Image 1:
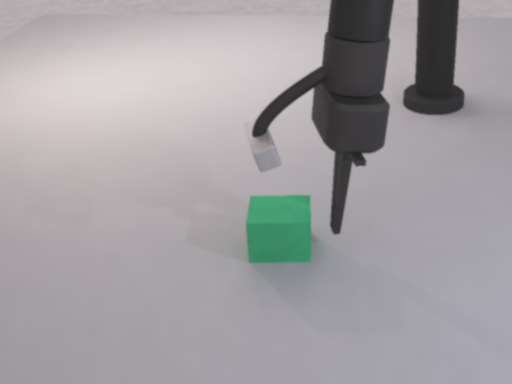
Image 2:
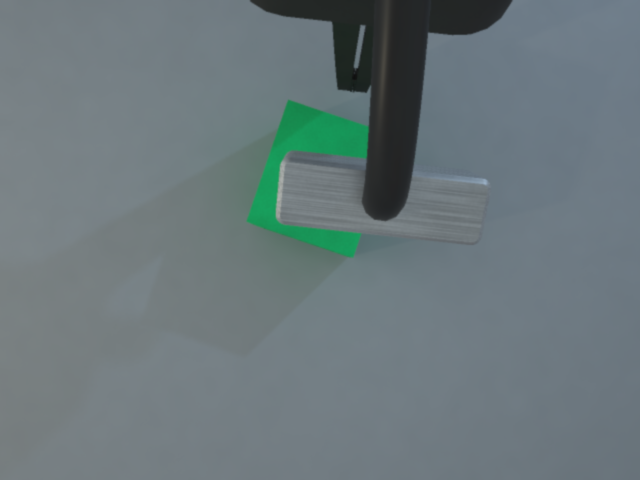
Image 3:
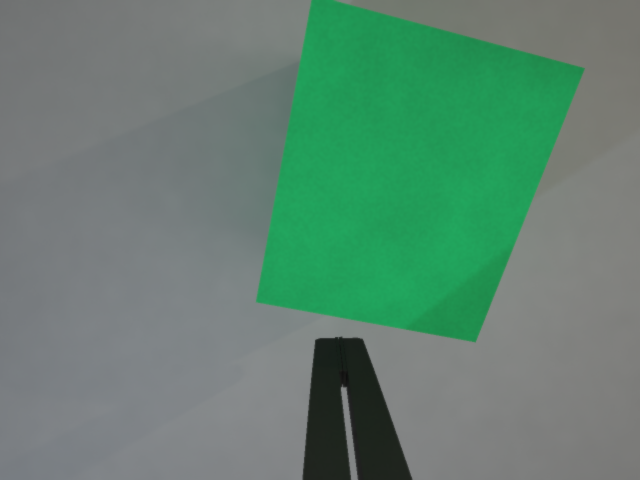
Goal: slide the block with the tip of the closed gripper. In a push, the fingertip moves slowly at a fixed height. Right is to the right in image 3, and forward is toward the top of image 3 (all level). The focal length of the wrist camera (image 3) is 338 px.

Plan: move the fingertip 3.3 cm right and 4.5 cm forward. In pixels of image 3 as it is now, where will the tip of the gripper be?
(445, 218)

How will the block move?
It slides, and turns counterclockwise by about 30° (seen from above).

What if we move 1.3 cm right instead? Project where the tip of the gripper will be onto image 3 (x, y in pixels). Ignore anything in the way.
(376, 343)

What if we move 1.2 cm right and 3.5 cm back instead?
(368, 422)
